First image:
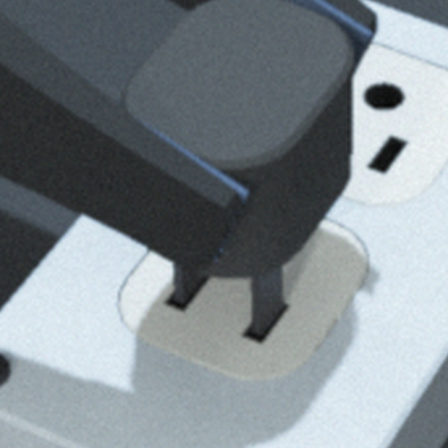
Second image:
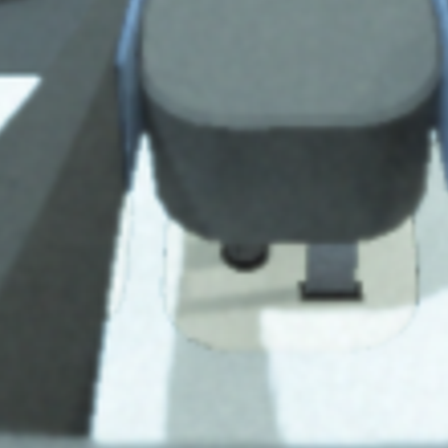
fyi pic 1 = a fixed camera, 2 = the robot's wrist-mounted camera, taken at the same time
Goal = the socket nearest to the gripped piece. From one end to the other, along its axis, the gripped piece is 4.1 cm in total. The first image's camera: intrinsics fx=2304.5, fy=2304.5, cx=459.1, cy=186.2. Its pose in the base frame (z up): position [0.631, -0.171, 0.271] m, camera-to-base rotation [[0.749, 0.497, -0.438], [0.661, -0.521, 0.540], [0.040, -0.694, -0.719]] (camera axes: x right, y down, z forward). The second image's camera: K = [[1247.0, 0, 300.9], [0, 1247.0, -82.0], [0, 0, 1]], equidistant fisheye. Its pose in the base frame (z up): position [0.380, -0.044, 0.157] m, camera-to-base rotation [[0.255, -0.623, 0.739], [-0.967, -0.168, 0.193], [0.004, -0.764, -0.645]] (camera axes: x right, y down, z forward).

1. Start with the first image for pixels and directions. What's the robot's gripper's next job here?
It's lined up and straight, so slide it straight in.
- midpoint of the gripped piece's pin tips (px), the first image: (247, 280)
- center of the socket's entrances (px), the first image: (244, 280)
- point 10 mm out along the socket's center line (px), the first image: (242, 233)
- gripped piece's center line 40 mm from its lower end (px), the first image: (238, 78)
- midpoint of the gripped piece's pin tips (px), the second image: (290, 248)
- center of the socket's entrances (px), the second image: (290, 251)
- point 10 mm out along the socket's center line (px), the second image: (290, 206)
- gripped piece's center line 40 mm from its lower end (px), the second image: (289, 36)
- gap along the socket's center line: 0 mm
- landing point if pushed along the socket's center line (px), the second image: (290, 249)
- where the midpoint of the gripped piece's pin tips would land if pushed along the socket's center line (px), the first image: (247, 281)
